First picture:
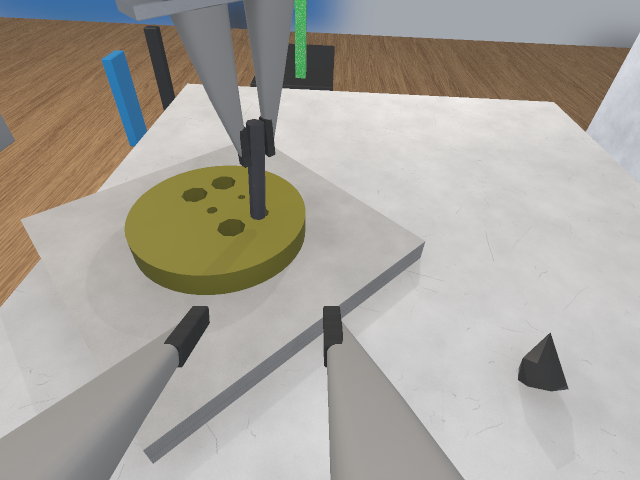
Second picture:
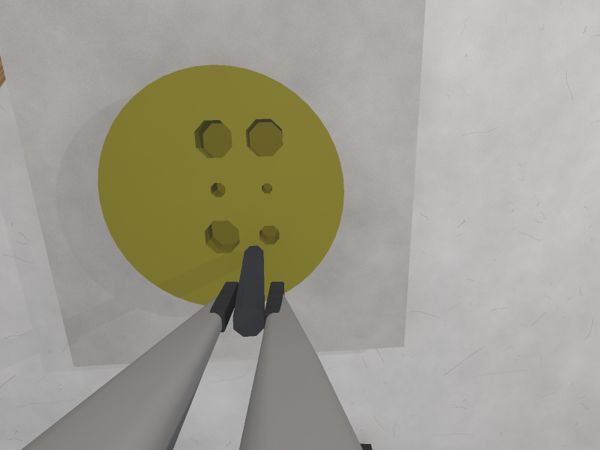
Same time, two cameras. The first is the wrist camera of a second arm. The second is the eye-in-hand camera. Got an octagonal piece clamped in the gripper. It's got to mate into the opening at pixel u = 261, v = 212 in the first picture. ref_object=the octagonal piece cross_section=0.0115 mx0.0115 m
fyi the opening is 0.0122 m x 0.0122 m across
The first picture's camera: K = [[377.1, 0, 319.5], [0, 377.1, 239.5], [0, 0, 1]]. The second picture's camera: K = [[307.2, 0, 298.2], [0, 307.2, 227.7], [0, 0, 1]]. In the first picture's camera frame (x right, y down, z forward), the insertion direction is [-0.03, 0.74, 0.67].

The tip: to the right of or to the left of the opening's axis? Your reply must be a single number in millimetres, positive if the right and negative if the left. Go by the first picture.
-2.7
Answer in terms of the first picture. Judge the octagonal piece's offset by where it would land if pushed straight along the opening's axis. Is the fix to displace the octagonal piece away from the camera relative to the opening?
Yes
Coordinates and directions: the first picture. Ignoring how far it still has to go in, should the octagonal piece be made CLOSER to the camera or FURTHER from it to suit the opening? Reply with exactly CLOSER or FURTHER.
FURTHER
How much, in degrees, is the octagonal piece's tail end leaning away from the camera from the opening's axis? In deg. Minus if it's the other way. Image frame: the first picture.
2
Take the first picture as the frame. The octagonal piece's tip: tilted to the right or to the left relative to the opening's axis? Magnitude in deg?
Left, 3 deg
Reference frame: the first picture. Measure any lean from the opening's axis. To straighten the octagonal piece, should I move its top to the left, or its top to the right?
Top to the left
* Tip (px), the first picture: (258, 215)
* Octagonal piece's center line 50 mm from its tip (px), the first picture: (256, 158)
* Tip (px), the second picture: (254, 254)
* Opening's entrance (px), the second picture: (269, 235)
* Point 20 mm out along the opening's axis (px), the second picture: (268, 244)
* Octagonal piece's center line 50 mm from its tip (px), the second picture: (251, 291)
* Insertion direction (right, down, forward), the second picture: [-0.06, -0.24, 0.97]
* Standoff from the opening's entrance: 7.9 mm
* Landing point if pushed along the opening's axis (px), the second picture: (255, 250)
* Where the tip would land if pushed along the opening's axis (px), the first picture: (258, 223)
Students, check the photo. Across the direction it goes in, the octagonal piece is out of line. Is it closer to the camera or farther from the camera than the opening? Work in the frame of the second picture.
Farther
